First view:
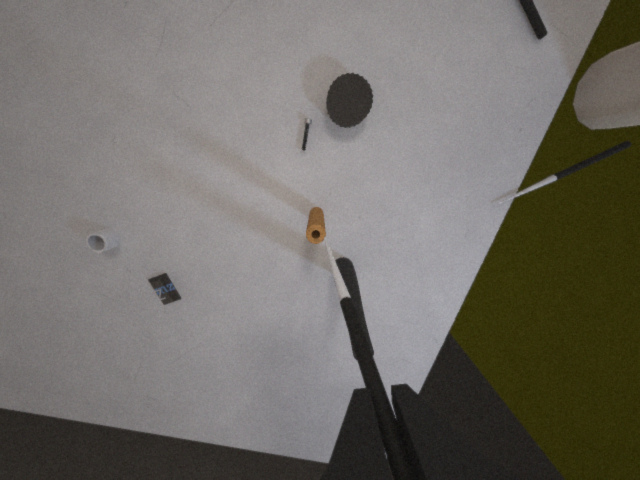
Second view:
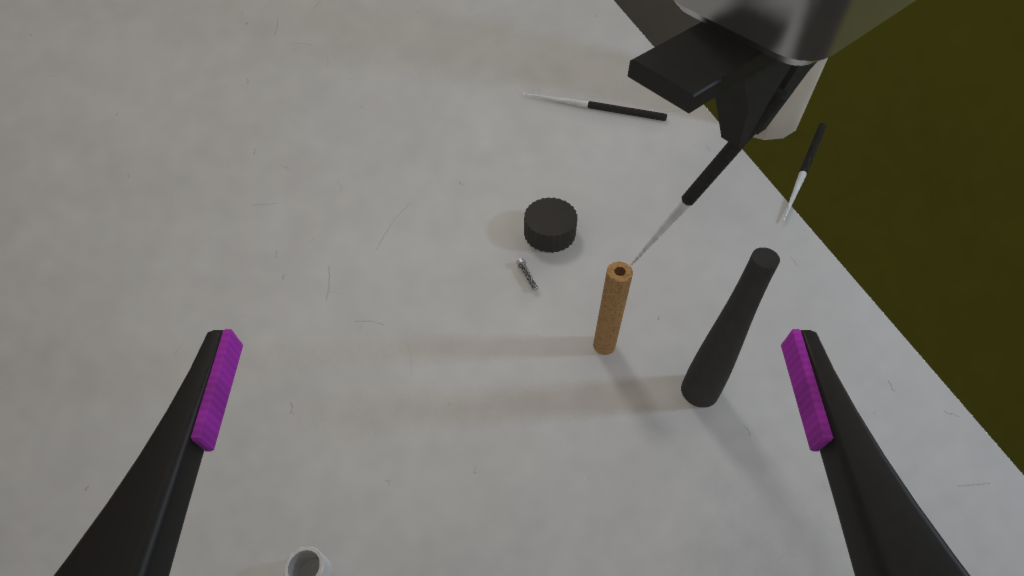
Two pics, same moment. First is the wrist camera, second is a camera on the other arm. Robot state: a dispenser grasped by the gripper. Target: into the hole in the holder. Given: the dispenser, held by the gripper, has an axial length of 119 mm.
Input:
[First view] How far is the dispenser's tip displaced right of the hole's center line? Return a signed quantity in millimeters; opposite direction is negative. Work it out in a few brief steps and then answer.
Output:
Tip at (324, 237), hole at (315, 234)
Gap along the axis ≈ 2.8 mm
Pushed straight in, it lands at (324, 236)
Its miss has a component of 8.5 px right
Scale that way ≈ 1.52 px/mm
Offset = 8.5 / 1.52 = 5.6 mm
Answer: 5.6

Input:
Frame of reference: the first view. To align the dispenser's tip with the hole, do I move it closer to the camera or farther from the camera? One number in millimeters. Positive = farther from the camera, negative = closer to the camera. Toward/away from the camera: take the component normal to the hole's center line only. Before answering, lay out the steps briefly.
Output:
The first view: tip at (324, 237), hole at (315, 234)
The second view: tip at (631, 264), hole at (619, 271)
Let g be the gap along the axis, d the offset away from the first view's camera, and s the offset to the right in the first view
s ≈ 5.6 mm
In the first view it looks 2.1 mm out along the axis: 0.27 g + 0.96 d - 0.06 s = 2.1
In the second view it looks 4.3 mm out along the axis: 0.64 g - 0.49 d + 0.59 s = 4.3
Solving: g = 2.9 mm, d = 1.7 mm
Answer: -1.7

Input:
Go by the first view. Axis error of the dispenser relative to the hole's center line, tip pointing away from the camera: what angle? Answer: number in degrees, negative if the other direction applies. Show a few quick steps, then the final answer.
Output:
Tip at (324, 237)
50 mm back along its center line: (343, 293)
If it were straight, that would be at (327, 269)
The difference has a component of 26.6 px farther from the camera
At about 1.96 px/mm, that's 26.6 / 1.96 = 13.6 mm
Its rear end leans asin(13.6 / 50) = 16° that way, so its tip points closer to the camera
Answer: -16

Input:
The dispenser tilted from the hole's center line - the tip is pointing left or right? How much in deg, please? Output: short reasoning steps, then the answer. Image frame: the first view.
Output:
Tip at (324, 237)
50 mm back along its center line: (343, 293)
If it were straight, that would be at (327, 269)
The difference has a component of 16.2 px right
At about 2.16 px/mm, that's 16.2 / 2.16 = 7.5 mm
Its rear end leans asin(7.5 / 50) = 9° that way, so its tip points left
Answer: left, 9°
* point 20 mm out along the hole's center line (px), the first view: (315, 243)
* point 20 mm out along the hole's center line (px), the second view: (625, 245)
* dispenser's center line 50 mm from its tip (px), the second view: (681, 207)
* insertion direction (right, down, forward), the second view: [0.01, 0.61, 0.79]
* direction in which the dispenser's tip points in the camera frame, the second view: [-0.27, 0.47, 0.84]
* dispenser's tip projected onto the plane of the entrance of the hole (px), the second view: (630, 268)

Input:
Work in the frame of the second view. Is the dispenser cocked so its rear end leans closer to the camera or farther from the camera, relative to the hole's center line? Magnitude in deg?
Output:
closer, 3°

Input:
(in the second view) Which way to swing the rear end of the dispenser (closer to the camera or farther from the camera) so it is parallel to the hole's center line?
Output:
farther
